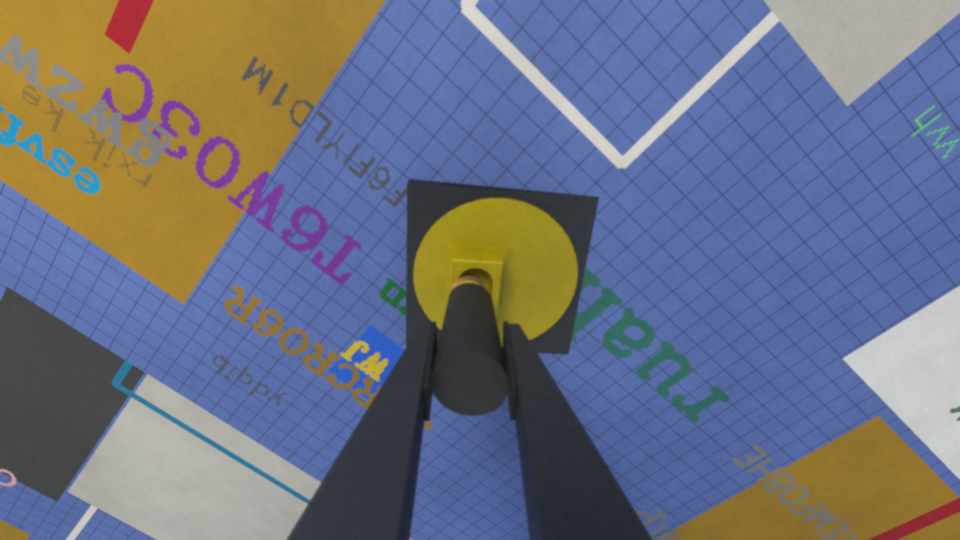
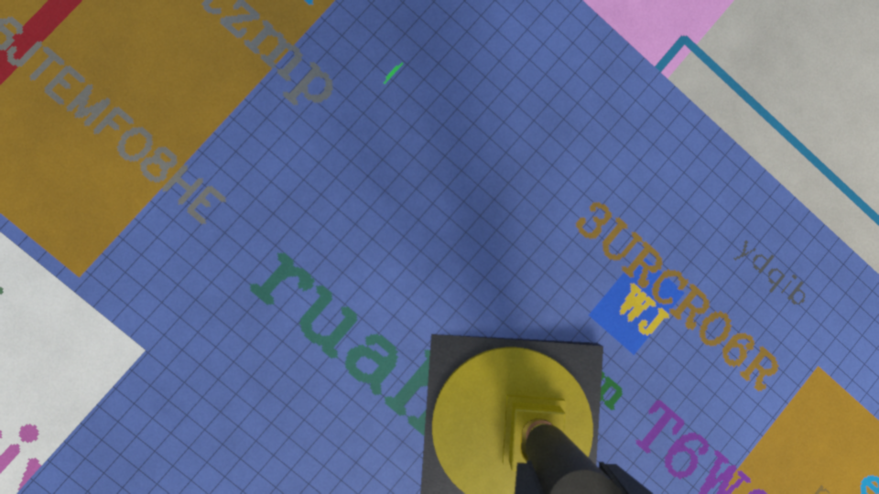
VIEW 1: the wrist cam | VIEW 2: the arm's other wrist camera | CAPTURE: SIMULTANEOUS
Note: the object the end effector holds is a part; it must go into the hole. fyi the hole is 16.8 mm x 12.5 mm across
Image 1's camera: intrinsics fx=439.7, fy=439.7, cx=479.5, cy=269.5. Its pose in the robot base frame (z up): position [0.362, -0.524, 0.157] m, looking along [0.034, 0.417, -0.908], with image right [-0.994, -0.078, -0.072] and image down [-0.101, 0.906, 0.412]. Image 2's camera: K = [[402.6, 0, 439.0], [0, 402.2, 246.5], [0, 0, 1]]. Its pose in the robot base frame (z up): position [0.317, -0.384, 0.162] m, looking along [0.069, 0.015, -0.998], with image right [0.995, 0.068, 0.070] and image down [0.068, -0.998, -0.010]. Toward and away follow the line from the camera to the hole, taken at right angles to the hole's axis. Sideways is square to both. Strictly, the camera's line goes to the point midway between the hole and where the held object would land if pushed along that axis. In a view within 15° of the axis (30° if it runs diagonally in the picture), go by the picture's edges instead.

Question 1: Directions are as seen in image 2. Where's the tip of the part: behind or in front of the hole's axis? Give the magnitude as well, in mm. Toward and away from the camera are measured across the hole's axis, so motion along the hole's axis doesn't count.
0.2 mm in front

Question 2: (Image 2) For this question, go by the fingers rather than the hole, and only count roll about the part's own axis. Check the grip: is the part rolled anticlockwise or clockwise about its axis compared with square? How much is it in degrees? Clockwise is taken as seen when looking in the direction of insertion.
21° anticlockwise

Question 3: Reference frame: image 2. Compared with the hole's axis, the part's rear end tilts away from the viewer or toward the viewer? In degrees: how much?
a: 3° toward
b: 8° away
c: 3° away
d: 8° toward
a

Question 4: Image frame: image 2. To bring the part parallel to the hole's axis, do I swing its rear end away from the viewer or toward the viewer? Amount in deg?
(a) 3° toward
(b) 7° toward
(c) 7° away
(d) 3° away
d

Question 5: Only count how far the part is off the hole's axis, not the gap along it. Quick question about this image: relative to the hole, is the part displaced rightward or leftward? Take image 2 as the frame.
It's displaced rightward.

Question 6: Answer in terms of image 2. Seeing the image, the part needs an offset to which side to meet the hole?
The left

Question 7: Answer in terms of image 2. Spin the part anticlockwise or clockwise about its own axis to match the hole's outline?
Clockwise

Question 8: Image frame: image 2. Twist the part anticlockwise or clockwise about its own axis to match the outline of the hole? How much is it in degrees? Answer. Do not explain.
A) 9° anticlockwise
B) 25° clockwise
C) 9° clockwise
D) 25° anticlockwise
B

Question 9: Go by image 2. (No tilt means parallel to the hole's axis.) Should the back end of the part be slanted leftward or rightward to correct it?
It should be slanted leftward.

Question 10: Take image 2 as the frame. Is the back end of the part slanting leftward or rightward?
It slants rightward.
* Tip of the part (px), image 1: (470, 293)
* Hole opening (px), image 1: (474, 289)
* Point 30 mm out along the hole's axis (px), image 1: (475, 335)
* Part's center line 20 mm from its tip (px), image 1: (470, 326)
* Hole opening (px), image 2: (538, 442)
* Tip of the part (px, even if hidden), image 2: (543, 441)
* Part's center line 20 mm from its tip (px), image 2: (558, 467)
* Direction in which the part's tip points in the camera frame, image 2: [0.02, 0.08, 1.00]
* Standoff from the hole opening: 1.3 mm
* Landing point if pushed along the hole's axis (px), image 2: (542, 439)
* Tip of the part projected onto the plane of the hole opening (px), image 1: (470, 292)

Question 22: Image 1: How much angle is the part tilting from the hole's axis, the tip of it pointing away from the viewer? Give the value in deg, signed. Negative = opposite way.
-3

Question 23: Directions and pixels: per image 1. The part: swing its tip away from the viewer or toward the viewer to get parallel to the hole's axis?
Away
